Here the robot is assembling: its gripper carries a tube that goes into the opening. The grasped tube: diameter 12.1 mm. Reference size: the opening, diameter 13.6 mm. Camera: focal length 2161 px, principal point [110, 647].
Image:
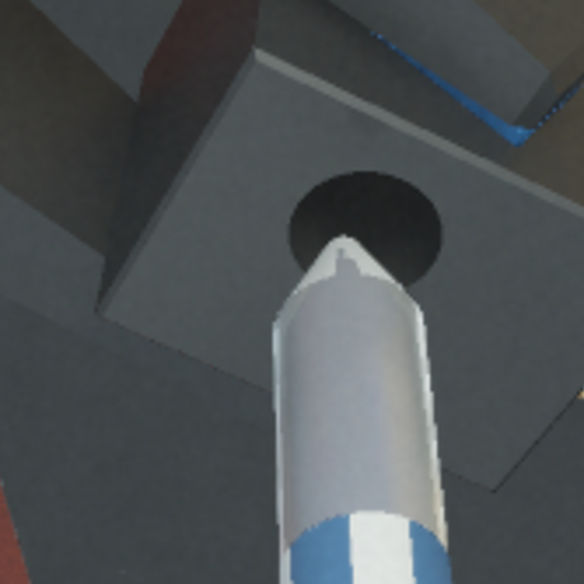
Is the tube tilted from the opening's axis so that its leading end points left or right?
Left

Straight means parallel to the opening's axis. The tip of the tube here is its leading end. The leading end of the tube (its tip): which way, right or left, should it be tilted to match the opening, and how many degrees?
Right, 5°
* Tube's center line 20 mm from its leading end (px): [353, 409]
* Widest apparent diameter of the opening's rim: 154 px
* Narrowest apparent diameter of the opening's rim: 125 px
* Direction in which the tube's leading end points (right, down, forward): [0.03, -0.74, 0.68]

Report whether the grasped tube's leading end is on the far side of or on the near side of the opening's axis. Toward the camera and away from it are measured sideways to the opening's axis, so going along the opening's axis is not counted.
Near side
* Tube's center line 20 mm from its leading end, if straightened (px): [329, 408]
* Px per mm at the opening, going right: 11.4
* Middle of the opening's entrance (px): [365, 236]
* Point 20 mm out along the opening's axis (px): [354, 382]
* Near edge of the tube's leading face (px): [343, 236]
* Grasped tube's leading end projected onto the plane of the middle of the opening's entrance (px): [348, 183]
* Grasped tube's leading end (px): [342, 251]
